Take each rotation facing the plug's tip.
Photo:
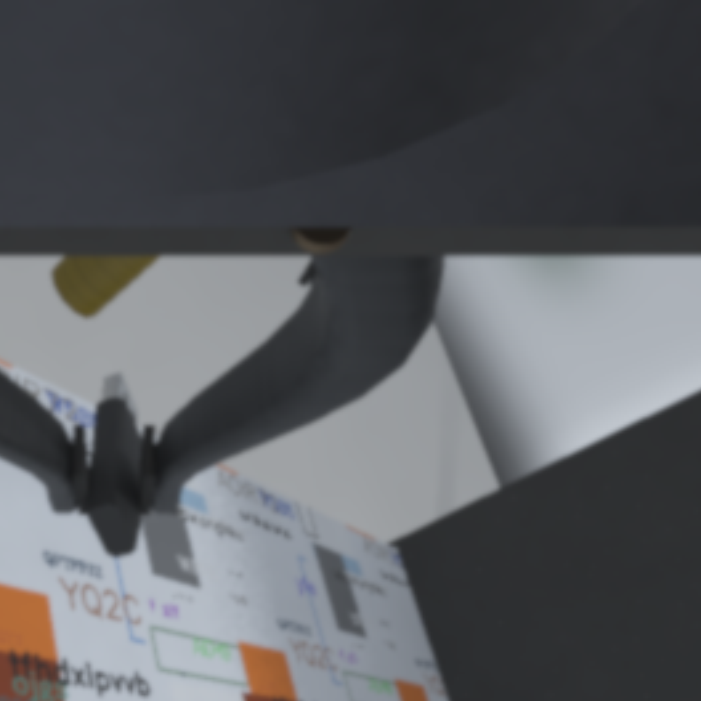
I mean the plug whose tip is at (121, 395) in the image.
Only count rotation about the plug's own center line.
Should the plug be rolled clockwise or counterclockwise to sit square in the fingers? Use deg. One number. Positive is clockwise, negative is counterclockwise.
-21

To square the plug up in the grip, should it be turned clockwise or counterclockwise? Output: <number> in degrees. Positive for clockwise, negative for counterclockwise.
-21
